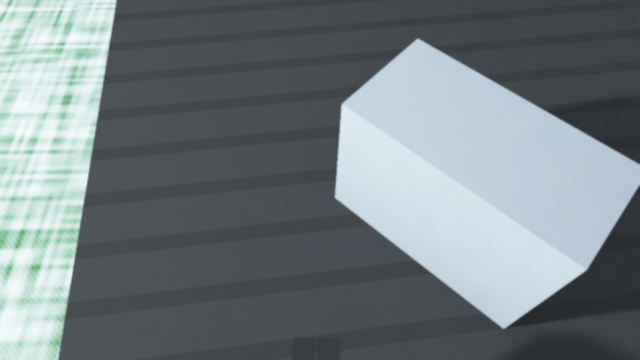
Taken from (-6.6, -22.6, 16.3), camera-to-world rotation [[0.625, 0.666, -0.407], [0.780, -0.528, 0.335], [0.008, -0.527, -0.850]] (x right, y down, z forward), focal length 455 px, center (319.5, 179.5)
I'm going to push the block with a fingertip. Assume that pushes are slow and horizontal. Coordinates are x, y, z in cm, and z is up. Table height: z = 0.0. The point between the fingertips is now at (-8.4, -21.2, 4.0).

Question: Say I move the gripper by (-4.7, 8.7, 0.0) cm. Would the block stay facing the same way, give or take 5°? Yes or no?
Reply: No

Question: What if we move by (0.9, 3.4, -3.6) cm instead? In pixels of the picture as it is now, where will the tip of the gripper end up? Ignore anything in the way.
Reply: (411, 331)

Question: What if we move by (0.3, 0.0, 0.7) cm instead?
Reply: (322, 358)
